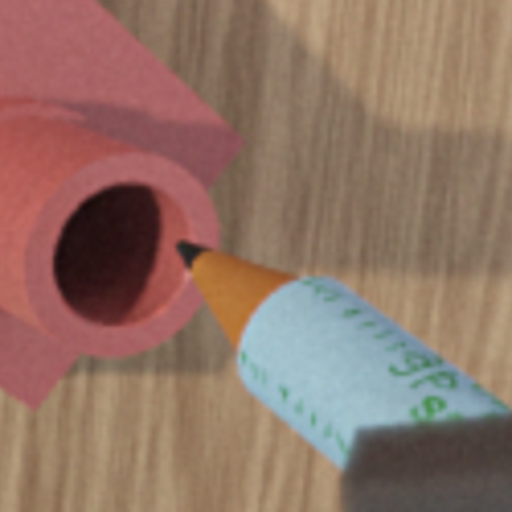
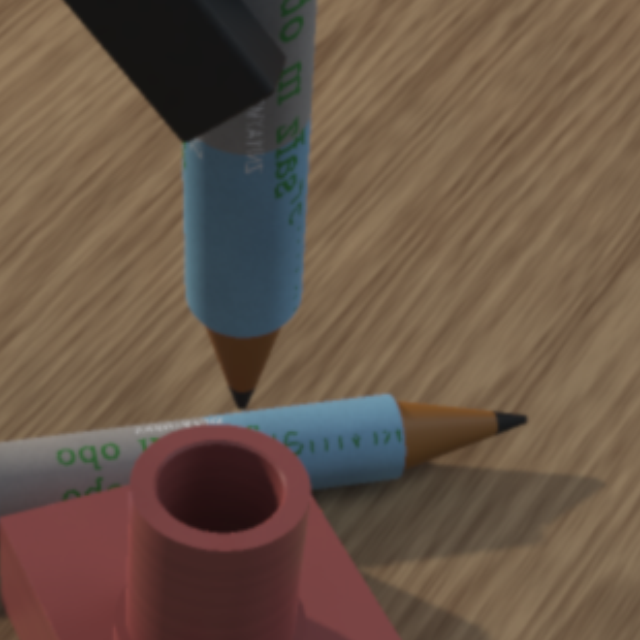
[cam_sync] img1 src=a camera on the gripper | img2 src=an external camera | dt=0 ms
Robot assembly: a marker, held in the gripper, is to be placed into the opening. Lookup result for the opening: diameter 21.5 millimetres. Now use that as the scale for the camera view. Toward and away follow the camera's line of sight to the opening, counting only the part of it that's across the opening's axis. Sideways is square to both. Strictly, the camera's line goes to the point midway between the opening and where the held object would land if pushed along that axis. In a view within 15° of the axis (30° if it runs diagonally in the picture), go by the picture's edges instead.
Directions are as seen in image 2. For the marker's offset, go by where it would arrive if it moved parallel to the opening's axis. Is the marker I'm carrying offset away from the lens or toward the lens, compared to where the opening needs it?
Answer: It's offset away from the lens.
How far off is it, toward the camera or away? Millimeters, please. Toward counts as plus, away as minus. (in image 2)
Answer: -4.1 mm
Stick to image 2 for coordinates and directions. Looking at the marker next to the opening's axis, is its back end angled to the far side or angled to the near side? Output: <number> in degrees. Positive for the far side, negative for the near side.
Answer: -12
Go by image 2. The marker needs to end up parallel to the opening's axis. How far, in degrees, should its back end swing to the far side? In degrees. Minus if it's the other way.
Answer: 12
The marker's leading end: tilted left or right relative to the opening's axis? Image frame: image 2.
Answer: Right
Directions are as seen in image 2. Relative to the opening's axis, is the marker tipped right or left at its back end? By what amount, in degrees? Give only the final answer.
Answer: Left, 2 deg
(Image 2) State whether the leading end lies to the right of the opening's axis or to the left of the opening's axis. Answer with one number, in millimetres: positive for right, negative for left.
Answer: 2.5
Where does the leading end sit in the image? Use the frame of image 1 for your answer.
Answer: [180, 245]
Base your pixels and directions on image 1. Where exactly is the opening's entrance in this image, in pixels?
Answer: [126, 255]
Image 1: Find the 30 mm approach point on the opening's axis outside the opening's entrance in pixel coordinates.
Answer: [230, 305]
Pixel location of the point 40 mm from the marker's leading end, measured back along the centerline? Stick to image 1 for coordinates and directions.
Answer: [344, 375]
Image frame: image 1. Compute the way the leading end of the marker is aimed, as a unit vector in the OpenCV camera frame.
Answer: [-0.70, -0.38, 0.60]
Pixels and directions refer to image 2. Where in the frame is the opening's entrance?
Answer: [220, 485]
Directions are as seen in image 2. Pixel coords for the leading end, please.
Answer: [241, 405]
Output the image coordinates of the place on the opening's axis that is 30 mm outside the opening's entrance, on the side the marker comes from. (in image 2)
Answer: [230, 350]
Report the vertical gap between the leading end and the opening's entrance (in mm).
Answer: 14.7 mm
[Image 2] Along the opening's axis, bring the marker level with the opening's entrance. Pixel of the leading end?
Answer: [236, 470]
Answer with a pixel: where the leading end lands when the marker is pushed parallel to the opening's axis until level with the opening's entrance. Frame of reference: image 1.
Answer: [131, 223]
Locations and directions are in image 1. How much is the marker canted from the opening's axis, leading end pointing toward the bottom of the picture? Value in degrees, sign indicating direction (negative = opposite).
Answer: -9
